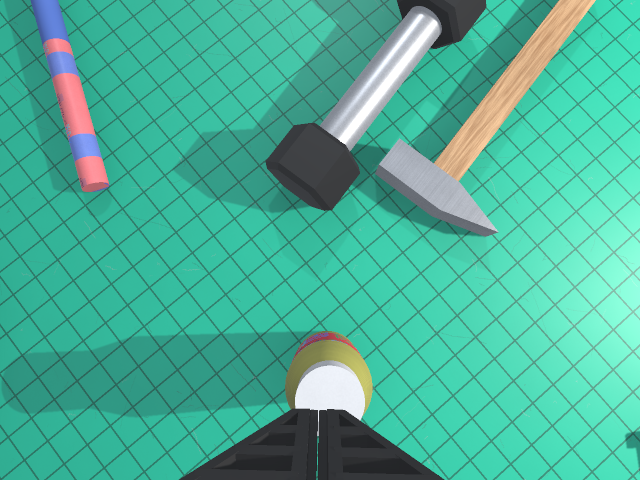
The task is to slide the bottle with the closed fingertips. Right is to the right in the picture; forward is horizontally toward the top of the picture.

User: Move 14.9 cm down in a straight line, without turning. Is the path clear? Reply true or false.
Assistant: false
